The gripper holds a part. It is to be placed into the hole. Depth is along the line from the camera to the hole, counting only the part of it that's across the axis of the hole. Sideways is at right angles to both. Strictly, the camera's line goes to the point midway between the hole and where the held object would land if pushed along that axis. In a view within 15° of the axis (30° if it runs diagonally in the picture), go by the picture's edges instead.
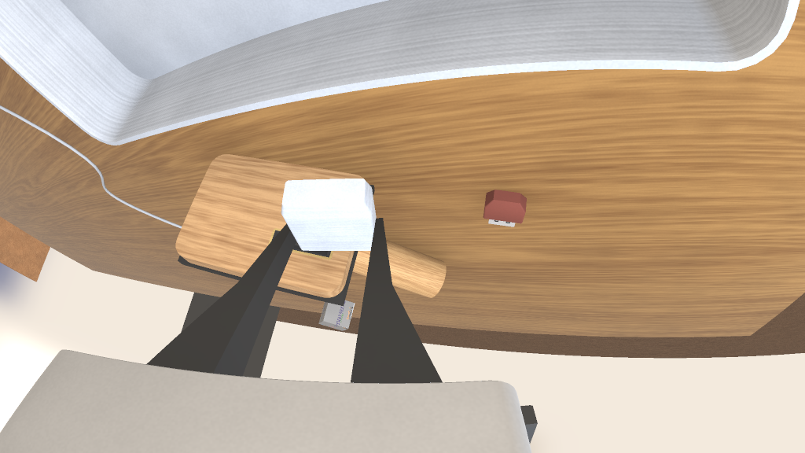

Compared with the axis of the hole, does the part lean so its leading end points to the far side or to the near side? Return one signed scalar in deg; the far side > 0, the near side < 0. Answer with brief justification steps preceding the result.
Leading end at [341, 243]
30 mm back along its center line: [330, 212]
If it were straight, that would be at [331, 214]
The difference has a component of 2.7 px to the far side
At about 2.16 px/mm, that's 2.7 / 2.16 = 1.2 mm
Its tail end leans asin(1.2 / 30) = 2° that way, so its leading end points to the near side
=> -2

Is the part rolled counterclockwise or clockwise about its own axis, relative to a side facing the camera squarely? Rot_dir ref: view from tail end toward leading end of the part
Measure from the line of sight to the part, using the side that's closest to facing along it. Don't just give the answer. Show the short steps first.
Across its leading end, its midline runs from [309, 243] to [373, 243]
Square to the camera, that would run from [310, 254] to [371, 232]
So it's rolled about 21° clockwise
=> clockwise

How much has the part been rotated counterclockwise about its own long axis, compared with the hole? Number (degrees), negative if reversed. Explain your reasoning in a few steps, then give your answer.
Across its leading end, its midline runs from [309, 243] to [373, 243]
Matched to the hole, that would run from [311, 237] to [372, 249]
So it's rolled about 12° counterclockwise
=> 12

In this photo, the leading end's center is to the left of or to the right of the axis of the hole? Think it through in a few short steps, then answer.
Leading end at [341, 243], hole at [301, 243]
Gap along the axis ≈ 2.2 mm
Pushed straight in, it lands at [341, 245]
Its miss has a component of 36.0 px right
Scale that way ≈ 2.07 px/mm
Offset = 36.0 / 2.07 = 17.4 mm
=> right

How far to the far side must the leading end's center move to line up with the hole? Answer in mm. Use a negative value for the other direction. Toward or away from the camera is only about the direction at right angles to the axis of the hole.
9.9

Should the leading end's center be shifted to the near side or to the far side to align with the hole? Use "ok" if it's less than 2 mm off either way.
far side
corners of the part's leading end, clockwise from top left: [310, 236], [373, 235], [373, 250], [308, 251]
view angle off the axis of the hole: 27°
